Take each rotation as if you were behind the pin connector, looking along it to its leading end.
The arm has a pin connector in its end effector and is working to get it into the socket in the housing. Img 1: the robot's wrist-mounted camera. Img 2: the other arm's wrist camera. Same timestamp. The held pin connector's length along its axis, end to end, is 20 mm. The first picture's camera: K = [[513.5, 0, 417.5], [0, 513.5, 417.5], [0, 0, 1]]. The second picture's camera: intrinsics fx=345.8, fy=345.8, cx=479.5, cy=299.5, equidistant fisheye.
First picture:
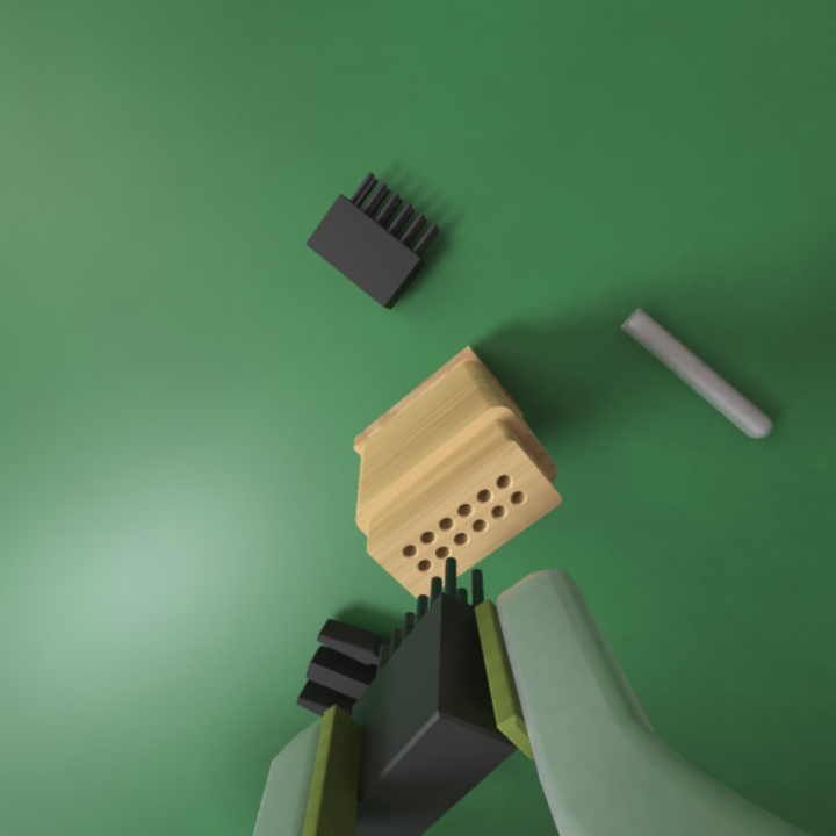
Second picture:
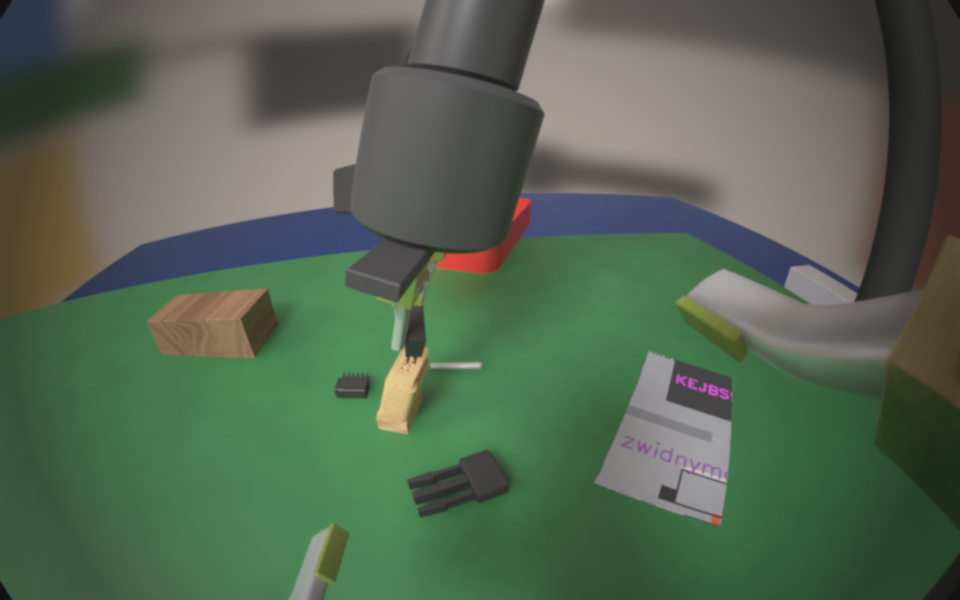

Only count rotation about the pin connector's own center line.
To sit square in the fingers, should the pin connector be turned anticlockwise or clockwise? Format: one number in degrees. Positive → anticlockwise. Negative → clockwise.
-22.6
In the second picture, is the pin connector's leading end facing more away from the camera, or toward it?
Away
